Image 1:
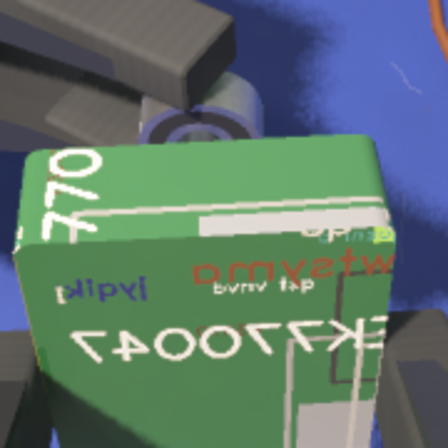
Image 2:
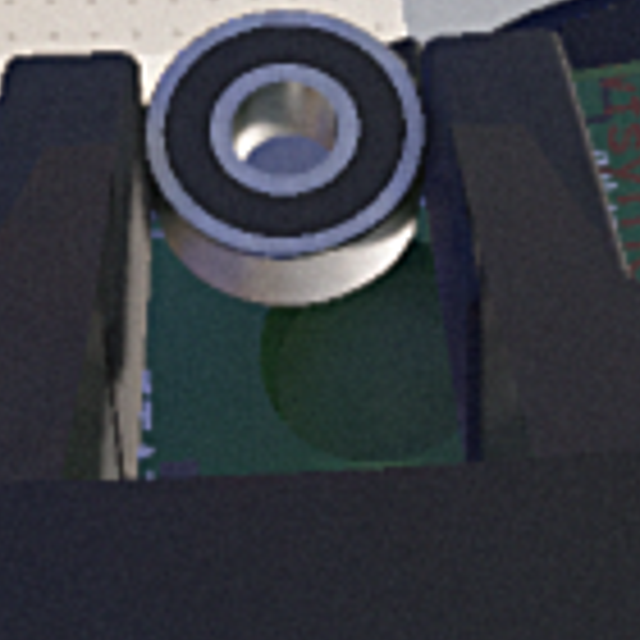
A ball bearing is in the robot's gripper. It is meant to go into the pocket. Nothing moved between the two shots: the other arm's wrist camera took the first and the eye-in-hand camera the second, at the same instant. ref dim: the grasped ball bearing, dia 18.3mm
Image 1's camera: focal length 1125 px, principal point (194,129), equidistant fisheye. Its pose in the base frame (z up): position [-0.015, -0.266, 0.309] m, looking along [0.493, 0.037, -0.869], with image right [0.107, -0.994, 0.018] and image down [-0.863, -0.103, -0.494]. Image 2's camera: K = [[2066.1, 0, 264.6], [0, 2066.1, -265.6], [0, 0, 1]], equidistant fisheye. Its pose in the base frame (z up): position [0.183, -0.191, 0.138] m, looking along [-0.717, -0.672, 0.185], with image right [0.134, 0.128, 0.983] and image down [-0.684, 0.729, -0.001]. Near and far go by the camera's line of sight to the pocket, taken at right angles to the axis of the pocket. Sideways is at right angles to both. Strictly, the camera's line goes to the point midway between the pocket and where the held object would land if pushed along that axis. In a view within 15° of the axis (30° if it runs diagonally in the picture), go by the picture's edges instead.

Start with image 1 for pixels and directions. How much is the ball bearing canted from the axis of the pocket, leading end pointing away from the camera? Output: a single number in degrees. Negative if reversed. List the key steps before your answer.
Leading end at (200,145)
10 mm back along its center line: (202,94)
If it were straight, that would be at (198,102)
The difference has a component of 8.0 px towards the camera
At about 5.04 px/mm, that's 8.0 / 5.04 = 1.6 mm
Its rear end leans asin(1.6 / 10) = 9° that way, so its leading end points away from the camera
=> 9

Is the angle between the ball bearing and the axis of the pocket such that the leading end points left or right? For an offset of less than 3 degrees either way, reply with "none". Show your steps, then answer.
Leading end at (200,145)
10 mm back along its center line: (202,94)
If it were straight, that would be at (198,102)
The difference has a component of 4.5 px right
At about 6.52 px/mm, that's 4.5 / 6.52 = 0.7 mm
Its rear end leans asin(0.7 / 10) = 4° that way, so its leading end points left
=> Left

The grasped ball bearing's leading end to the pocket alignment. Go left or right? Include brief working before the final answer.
Leading end at (200,145), pocket at (183,295)
Gap along the axis ≈ 30.2 mm
Pushed straight in, it lands at (207,302)
Its miss has a component of 23.6 px right
Scale that way ≈ 7.85 px/mm
Offset = 23.6 / 7.85 = 3.0 mm
=> Left

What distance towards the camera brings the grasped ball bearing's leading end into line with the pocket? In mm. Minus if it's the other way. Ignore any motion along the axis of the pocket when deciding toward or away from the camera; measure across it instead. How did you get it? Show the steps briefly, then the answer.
Image 1: leading end at (200,145), pocket at (183,295)
Image 2: leading end at (287,180), pocket at (377,347)
Let g be the gap along the axis, d the offset away from image 1's camera, and s the offset to the right in image 1
s ≈ 3.0 mm
In image 1 it looks 21.9 mm out along the axis: 0.76 g - 0.65 d + 0.01 s = 21.9
In image 2 it looks -0.5 mm across the axis (right is positive): -0.95 d + 0.32 s = -0.5
Solving: g = 30.1 mm, d = 1.5 mm
=> 1.5
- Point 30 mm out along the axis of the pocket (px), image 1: (179,139)
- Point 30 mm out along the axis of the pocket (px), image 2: (315,219)
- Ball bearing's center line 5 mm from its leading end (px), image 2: (285,146)
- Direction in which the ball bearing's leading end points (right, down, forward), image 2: [0.03, 0.62, 0.78]
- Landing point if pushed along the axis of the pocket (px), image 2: (354,315)

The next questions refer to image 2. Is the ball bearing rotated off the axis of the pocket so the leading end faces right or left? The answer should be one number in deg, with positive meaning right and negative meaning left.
-10

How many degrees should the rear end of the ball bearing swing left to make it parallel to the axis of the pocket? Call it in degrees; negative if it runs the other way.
10
